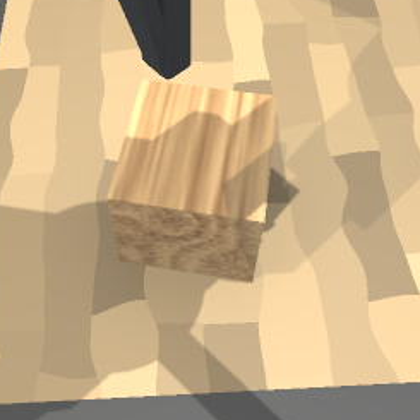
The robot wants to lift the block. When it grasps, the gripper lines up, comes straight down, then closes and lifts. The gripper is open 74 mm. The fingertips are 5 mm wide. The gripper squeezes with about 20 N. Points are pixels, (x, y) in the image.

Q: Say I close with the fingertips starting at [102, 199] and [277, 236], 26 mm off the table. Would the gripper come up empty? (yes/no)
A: no
